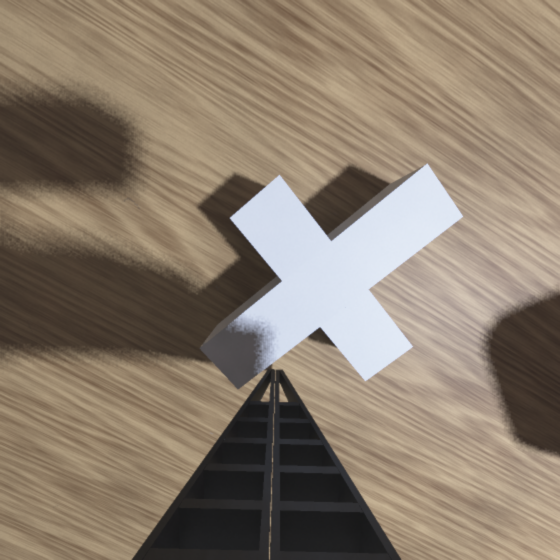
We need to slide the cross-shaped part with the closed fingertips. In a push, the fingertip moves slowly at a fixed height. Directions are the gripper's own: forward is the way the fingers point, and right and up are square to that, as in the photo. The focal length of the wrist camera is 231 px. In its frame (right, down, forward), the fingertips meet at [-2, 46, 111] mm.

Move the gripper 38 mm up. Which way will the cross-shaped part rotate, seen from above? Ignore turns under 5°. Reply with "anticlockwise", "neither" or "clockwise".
clockwise

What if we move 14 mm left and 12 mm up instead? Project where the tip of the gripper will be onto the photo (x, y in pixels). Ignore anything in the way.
[246, 350]

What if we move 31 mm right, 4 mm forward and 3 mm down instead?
[336, 378]

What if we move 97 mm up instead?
[282, 160]

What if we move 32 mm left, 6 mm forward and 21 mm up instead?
[212, 326]

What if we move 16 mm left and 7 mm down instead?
[241, 386]

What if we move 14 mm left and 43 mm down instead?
[244, 452]
